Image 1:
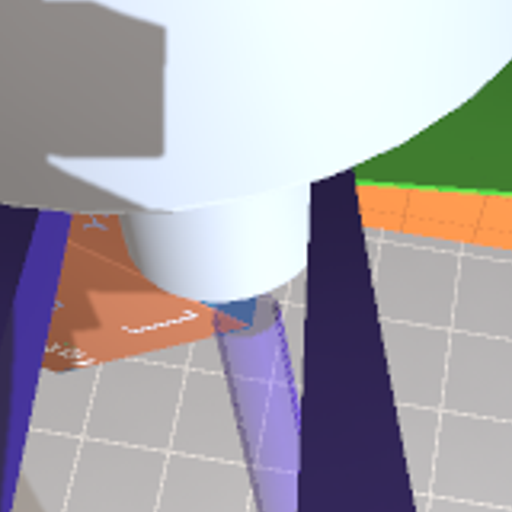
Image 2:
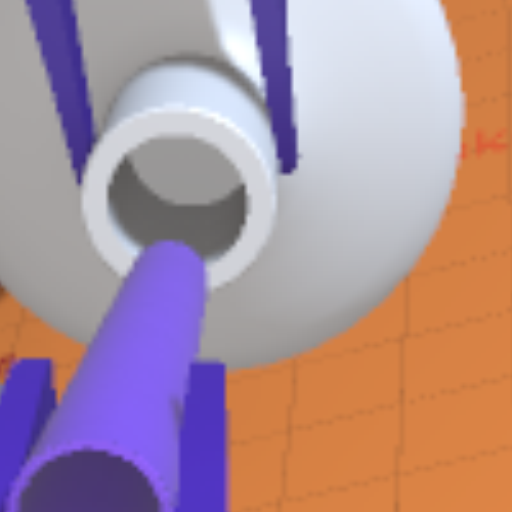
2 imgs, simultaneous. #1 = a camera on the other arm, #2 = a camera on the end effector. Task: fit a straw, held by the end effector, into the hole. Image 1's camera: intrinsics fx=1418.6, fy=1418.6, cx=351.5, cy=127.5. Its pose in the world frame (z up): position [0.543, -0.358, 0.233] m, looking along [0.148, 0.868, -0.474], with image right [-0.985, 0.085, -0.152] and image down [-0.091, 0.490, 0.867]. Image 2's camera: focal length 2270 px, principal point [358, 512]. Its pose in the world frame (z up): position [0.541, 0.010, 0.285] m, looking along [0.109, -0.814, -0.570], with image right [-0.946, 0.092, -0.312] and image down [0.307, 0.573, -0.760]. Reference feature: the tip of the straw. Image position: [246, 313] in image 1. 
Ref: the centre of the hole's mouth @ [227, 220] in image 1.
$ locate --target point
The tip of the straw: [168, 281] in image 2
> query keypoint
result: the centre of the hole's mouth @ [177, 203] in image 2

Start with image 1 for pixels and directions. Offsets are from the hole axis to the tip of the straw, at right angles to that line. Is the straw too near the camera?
No
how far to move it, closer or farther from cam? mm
closer, 2.9 mm
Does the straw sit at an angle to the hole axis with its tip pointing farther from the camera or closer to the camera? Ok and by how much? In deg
10.9° farther
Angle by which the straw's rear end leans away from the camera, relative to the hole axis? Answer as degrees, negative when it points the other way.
-10.9
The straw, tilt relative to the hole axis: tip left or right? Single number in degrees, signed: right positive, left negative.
-1.7
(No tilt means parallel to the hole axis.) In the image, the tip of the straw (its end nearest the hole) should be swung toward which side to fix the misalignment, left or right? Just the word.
right
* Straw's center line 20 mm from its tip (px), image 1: [270, 425]
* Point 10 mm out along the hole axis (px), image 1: [236, 276]
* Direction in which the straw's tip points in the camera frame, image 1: [-0.11, -0.80, -0.59]
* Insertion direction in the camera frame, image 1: [-0.05, -0.68, -0.73]
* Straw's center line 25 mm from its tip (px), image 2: [160, 306]
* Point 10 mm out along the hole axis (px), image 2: [172, 226]
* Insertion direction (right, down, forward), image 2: [-0.02, -0.38, 0.93]
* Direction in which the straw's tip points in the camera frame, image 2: [-0.05, -0.19, 0.98]
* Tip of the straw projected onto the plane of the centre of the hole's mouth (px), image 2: [180, 228]
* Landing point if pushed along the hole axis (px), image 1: [226, 200]
